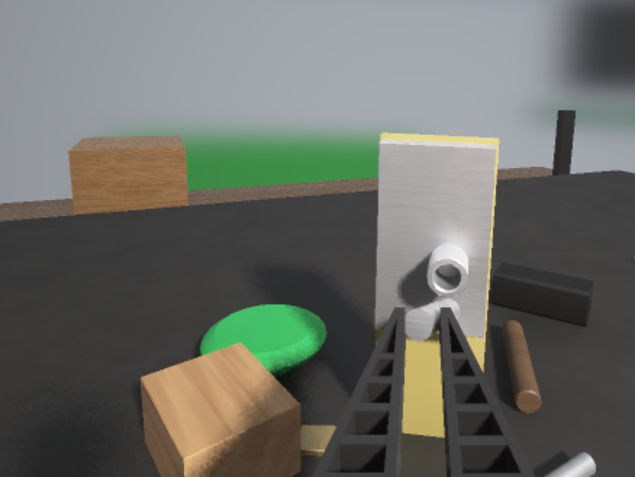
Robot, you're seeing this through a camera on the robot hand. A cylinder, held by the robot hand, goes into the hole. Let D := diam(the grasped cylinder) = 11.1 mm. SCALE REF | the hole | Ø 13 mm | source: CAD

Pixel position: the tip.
(448,311)
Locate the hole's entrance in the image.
(447,278)
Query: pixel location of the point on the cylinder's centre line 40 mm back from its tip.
(422,322)
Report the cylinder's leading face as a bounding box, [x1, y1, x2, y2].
[436, 298, 460, 324]
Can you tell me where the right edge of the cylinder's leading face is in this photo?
(460,313)
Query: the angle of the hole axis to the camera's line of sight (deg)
23°
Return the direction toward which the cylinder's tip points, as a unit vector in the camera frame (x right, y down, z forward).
[0.30, 0.18, 0.94]
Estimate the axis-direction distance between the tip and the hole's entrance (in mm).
10.0 mm
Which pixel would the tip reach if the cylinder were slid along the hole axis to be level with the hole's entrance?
(448,301)
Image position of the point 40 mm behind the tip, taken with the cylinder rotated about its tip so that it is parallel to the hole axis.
(443,362)
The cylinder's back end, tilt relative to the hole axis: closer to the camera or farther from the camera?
Closer
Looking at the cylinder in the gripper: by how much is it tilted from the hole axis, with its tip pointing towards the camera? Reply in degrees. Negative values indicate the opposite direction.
-19
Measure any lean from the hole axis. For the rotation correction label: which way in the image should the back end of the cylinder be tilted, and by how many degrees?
Right, 13°
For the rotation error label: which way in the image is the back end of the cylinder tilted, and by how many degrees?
Left, 13°
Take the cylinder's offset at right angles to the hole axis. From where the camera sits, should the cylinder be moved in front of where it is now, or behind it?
in front
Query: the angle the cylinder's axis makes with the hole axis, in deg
23°
